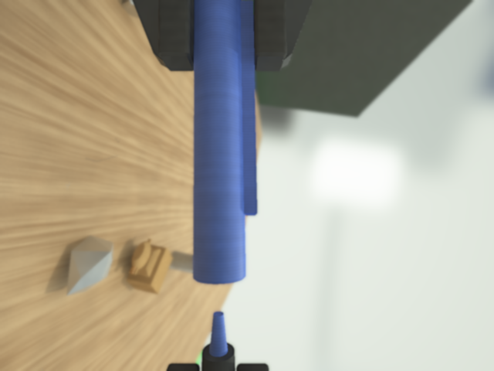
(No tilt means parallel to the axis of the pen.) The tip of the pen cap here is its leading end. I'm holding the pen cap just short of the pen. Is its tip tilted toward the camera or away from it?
Toward the camera.
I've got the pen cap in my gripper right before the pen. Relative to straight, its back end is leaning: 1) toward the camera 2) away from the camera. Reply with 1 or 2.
2
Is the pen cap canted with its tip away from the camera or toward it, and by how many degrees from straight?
Tip toward the camera, 6°
